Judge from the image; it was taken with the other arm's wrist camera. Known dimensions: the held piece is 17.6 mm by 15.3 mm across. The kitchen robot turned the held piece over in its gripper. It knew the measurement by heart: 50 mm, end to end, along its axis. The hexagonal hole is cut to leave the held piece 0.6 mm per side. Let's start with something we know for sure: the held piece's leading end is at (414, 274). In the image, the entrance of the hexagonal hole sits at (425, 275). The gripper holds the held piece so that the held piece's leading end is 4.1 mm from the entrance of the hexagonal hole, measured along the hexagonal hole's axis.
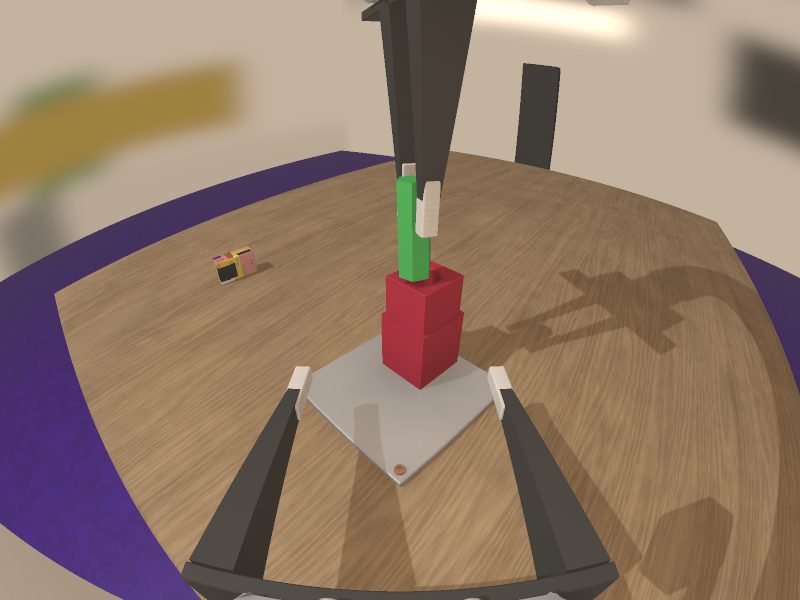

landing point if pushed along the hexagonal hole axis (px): (414, 280)
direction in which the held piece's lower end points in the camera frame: [0.02, 0.86, 0.52]
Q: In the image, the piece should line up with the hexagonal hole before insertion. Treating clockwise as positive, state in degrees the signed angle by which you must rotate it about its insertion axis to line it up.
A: -23.8°
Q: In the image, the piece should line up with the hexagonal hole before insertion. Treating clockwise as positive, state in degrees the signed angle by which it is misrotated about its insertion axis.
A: +23.8°
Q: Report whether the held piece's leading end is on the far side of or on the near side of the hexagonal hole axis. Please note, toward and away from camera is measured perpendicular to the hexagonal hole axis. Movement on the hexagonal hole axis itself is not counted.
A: near side
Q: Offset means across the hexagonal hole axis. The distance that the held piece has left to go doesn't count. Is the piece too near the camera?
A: Yes
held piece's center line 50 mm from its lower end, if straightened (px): (417, 180)
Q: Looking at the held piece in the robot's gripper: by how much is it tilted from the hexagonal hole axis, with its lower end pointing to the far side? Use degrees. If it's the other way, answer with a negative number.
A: -1.9
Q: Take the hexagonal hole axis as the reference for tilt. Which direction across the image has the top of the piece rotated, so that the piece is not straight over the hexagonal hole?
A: Left
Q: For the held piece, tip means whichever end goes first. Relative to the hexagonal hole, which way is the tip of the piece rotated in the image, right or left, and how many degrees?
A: Right, 2.1 degrees
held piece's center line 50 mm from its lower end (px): (414, 179)
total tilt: 2.8°
